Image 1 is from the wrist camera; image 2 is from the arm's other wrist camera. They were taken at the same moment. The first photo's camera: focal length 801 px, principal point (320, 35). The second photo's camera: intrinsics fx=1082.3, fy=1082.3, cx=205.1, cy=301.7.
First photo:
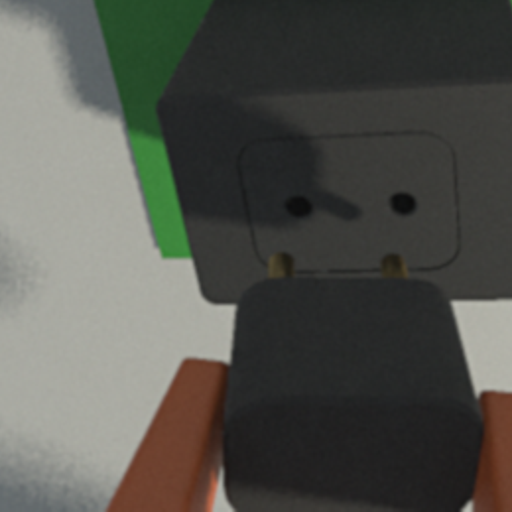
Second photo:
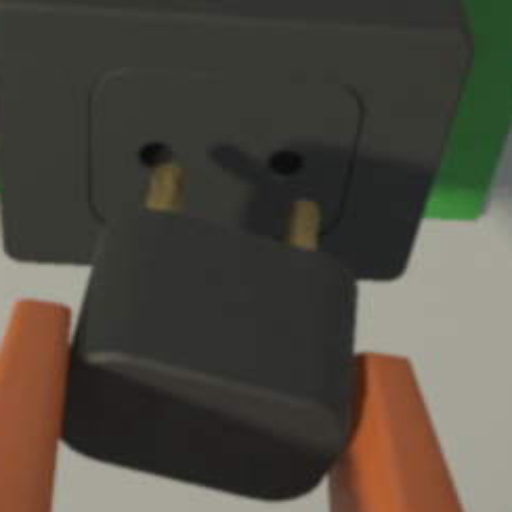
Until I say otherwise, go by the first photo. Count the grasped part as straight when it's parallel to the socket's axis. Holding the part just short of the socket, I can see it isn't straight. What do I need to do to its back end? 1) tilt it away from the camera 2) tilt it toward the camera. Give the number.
1
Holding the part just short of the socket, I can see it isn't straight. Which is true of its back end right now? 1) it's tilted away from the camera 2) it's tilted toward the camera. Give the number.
2
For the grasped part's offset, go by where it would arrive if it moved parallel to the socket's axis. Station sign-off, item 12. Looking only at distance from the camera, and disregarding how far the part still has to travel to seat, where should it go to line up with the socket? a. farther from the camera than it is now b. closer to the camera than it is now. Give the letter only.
b
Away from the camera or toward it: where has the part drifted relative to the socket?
Away from it
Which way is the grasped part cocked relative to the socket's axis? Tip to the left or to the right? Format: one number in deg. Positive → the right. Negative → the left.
-7
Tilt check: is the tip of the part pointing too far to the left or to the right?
left
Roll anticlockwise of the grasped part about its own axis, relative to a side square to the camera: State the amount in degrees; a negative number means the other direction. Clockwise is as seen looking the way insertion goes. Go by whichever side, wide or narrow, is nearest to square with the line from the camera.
-6
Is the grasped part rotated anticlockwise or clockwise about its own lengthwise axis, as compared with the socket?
clockwise
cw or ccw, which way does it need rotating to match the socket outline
ccw
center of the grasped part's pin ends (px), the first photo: (337, 261)
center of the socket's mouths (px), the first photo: (349, 206)
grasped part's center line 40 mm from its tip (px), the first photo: (352, 466)
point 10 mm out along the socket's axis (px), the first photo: (345, 243)
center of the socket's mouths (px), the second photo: (221, 161)
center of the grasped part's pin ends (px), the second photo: (237, 190)
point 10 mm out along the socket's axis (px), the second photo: (222, 208)
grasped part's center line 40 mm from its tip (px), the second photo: (195, 434)
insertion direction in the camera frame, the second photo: [0.00, -0.75, 0.67]
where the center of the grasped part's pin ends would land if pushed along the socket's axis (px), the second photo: (236, 142)
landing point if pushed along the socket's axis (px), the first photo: (341, 222)
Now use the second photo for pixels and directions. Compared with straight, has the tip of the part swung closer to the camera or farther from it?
closer
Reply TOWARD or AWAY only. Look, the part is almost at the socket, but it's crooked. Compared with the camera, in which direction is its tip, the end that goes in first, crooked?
TOWARD
